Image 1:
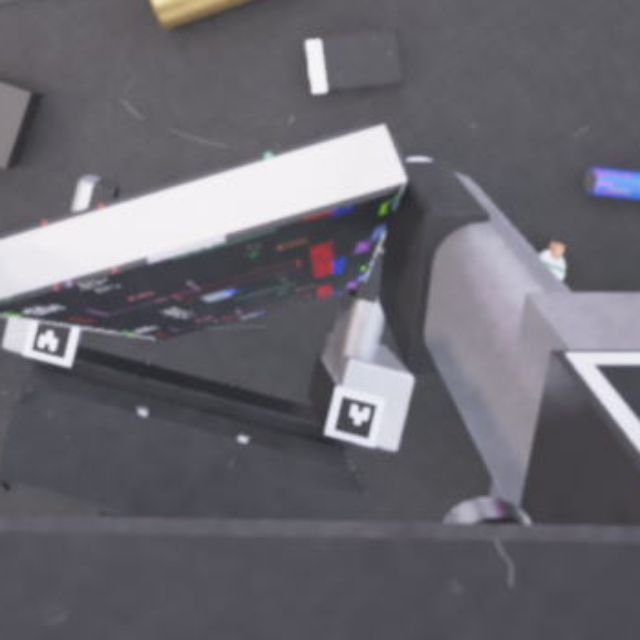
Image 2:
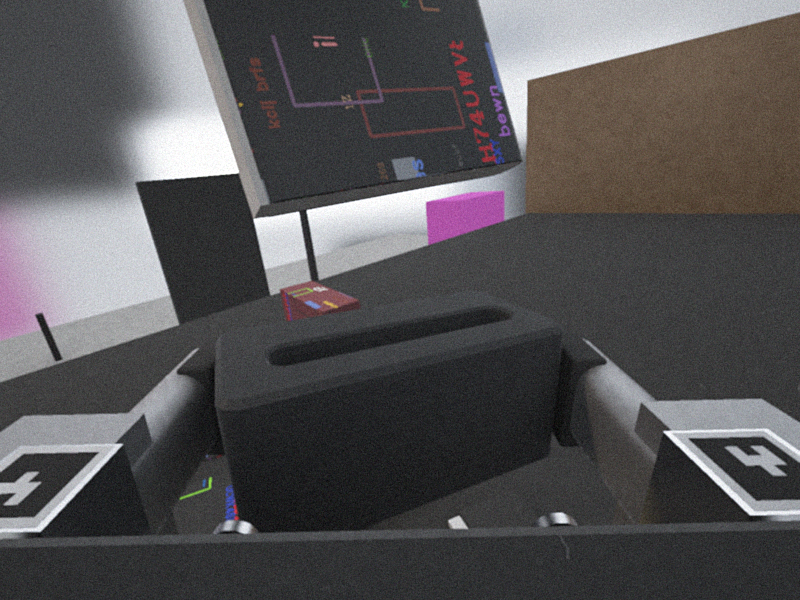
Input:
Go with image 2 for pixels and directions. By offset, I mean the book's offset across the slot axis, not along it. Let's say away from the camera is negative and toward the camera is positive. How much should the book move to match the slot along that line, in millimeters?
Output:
-5.1 mm

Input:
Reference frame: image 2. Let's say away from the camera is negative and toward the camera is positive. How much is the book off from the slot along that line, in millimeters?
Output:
+5.1 mm

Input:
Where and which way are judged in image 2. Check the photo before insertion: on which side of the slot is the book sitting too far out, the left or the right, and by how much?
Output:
The right, 2.4 mm

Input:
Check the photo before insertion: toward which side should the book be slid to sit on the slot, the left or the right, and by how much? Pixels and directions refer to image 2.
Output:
The left, 2.4 mm

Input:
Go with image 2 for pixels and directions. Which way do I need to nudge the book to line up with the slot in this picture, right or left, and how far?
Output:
Left, 2.4 mm

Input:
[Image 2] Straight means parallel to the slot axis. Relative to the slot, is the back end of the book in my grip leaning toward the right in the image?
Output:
No

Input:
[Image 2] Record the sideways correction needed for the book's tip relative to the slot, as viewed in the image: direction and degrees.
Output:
Left, 16°

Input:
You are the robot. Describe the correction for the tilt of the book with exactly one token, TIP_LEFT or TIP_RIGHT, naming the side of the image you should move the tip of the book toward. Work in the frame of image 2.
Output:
TIP_LEFT

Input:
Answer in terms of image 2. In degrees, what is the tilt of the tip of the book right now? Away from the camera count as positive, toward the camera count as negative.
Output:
-14°

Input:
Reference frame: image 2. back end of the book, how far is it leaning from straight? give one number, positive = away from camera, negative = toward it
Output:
+14°

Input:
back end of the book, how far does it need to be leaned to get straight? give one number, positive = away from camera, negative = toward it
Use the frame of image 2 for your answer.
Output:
-14°
